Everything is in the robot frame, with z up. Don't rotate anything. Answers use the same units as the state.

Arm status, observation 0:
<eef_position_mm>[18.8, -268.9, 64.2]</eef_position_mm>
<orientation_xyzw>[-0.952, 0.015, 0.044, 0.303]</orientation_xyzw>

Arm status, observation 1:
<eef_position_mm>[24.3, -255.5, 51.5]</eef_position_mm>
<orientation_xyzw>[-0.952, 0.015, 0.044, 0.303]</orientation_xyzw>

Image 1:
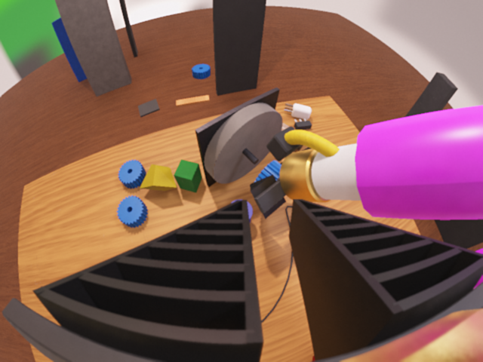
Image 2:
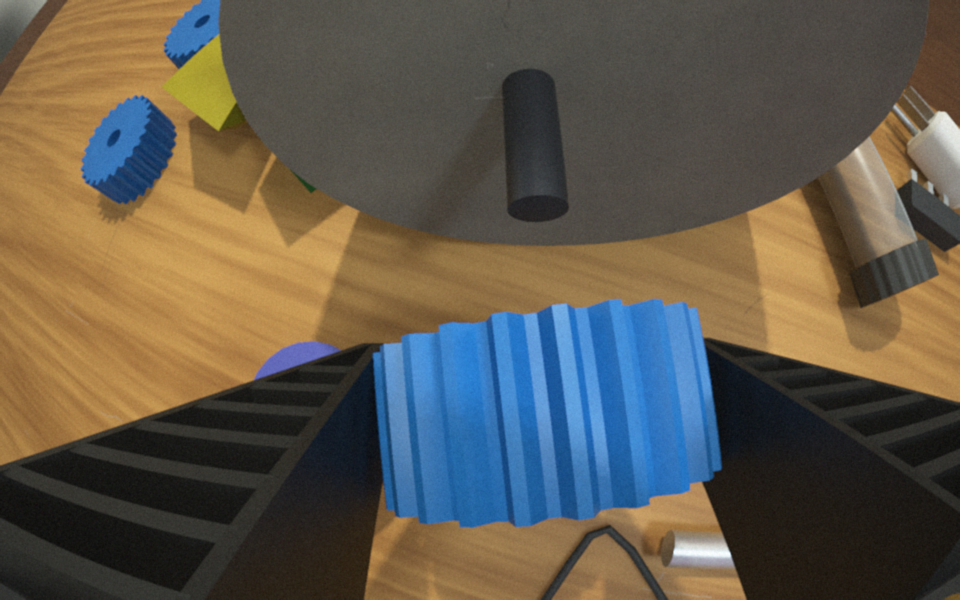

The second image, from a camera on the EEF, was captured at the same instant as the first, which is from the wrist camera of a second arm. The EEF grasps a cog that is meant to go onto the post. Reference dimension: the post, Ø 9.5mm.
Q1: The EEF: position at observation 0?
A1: [18.8, -268.9, 64.2]
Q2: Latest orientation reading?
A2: [-0.952, 0.015, 0.044, 0.303]
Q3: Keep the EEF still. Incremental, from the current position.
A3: [0.0, 0.0, 0.0]
